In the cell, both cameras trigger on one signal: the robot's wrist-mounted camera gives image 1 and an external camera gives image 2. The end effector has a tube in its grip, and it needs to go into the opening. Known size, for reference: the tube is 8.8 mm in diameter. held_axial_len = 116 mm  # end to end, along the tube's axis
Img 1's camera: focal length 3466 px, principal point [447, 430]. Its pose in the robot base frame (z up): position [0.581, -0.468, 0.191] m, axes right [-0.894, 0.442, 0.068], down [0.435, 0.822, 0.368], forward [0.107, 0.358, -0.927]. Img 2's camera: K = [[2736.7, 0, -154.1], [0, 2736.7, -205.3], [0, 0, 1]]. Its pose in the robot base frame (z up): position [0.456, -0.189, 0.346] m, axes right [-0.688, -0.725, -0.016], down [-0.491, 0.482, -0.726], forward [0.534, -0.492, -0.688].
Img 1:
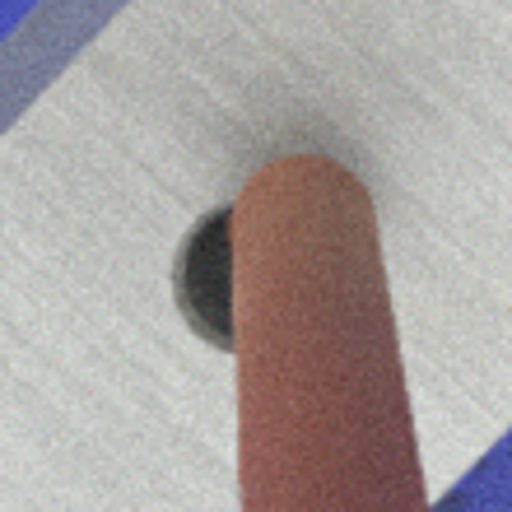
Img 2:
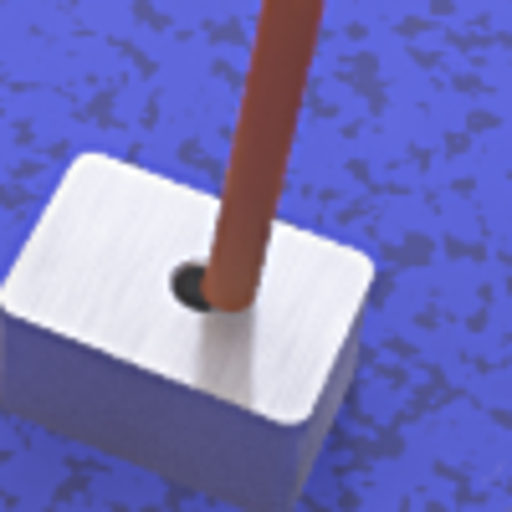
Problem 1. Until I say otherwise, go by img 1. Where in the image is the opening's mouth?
[257, 277]
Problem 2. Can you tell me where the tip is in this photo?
[303, 225]
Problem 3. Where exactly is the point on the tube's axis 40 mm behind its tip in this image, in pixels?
[325, 432]
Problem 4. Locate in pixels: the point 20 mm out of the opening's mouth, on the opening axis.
[263, 395]
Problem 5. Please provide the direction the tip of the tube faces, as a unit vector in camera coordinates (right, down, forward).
[-0.07, -0.31, 0.95]
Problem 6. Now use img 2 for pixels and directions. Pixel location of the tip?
[230, 290]
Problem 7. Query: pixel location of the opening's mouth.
[201, 285]
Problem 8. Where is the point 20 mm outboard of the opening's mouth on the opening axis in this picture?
[211, 206]
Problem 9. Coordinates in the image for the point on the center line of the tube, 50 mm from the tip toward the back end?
[276, 77]
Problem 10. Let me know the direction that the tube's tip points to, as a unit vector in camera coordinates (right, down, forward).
[-0.04, 0.74, 0.67]
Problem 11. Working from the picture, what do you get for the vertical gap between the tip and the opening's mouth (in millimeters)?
1 mm
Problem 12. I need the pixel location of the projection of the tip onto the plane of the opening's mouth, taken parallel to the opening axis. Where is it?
[229, 293]
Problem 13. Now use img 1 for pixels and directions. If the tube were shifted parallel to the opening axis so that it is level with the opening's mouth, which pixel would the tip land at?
[303, 220]
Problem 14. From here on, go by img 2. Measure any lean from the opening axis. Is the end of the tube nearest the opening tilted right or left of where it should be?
left
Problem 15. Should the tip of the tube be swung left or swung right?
It should be swung right.
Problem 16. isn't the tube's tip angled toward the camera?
yes
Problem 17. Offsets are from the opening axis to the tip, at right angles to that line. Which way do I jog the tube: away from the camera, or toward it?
away
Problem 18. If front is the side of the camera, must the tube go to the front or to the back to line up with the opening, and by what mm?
To the back, 1 mm.
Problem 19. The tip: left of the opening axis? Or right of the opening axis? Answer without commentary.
right
